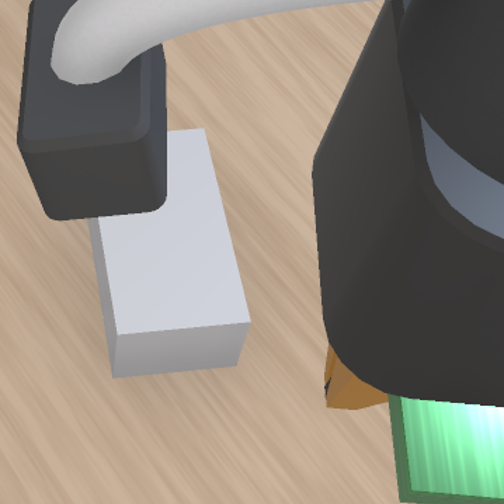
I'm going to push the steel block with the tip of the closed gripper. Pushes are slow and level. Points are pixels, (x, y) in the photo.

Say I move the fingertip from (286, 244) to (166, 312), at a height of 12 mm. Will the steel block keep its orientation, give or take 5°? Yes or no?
No
